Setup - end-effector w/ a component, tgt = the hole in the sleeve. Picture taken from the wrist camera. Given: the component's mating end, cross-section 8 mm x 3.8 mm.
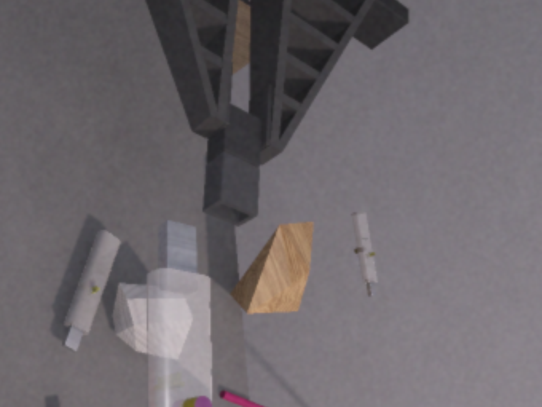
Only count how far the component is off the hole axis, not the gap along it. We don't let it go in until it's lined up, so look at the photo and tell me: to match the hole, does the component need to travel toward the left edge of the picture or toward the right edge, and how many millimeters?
Toward the right edge, 12.1 mm
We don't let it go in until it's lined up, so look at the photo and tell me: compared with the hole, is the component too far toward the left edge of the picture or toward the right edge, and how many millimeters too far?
Toward the left edge, 12.1 mm
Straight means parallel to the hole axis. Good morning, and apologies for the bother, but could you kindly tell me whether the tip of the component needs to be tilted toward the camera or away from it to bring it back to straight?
Away
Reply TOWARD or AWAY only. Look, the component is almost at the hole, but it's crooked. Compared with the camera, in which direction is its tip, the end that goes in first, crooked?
TOWARD
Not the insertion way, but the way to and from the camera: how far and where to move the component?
12.0 mm farther from the camera
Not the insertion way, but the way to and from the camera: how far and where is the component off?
12.0 mm too close to the camera
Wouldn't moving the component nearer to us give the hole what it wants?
No
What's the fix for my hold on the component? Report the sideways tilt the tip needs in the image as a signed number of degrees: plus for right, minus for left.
5°
